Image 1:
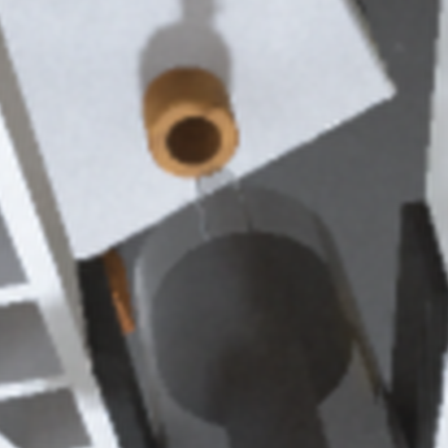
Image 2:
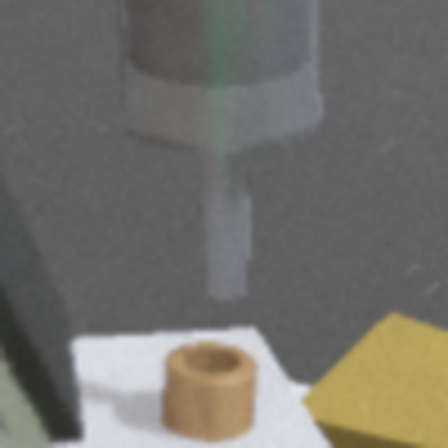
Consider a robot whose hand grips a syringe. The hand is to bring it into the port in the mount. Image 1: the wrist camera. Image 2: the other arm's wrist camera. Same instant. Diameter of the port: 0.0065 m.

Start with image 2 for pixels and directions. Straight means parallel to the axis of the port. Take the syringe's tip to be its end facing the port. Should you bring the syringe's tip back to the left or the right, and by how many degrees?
The left, 5°

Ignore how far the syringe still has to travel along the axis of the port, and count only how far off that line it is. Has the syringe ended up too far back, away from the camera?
Yes

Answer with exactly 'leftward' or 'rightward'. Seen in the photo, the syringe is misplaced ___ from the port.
rightward

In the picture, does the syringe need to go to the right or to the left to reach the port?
It needs to go to the left.
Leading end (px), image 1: (216, 184)
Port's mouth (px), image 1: (193, 141)
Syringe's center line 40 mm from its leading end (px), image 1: (265, 391)
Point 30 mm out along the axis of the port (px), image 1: (229, 298)
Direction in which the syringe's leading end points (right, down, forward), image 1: [-0.18, -0.65, 0.74]
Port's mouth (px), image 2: (211, 360)
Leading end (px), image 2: (226, 291)
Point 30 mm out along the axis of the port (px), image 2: (229, 109)
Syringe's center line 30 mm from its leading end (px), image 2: (218, 32)
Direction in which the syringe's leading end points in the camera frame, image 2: [-0.03, 0.89, 0.45]
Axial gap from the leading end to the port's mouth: 8 mm
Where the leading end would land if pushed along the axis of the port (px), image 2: (221, 355)
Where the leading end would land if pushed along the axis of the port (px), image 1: (207, 146)
